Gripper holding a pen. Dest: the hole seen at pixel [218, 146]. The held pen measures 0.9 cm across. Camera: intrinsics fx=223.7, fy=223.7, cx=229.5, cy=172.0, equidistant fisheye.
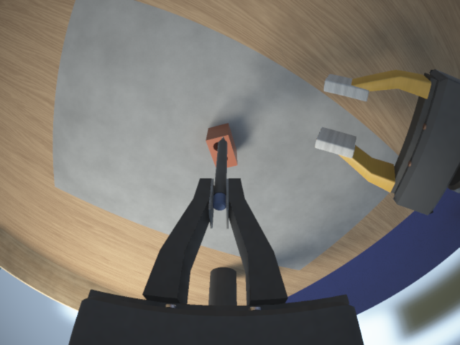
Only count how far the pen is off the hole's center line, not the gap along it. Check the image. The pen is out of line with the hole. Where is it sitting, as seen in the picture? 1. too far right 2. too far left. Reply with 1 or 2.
1
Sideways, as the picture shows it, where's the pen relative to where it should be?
Too far right
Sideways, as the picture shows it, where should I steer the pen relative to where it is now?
Further left
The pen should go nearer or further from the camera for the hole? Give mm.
Further, 16.3 mm.
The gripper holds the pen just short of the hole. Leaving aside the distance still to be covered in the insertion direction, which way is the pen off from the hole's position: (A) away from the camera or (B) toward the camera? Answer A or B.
B
